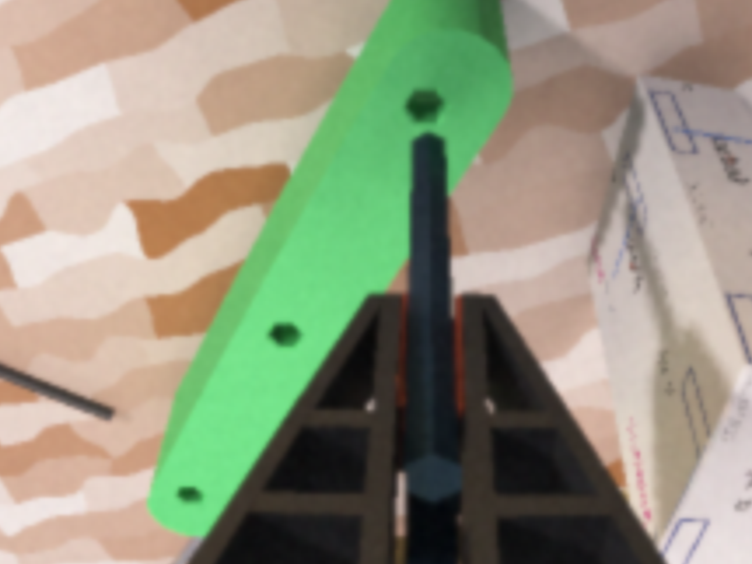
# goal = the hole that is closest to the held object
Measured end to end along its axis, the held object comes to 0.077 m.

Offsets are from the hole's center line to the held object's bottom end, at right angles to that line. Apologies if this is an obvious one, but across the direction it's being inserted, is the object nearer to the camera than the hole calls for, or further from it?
further
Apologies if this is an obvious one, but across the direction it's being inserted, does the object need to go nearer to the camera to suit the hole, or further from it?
nearer
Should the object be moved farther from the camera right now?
No
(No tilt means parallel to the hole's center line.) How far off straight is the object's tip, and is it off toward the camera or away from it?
3°, away from the camera
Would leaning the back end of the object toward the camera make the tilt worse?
Yes
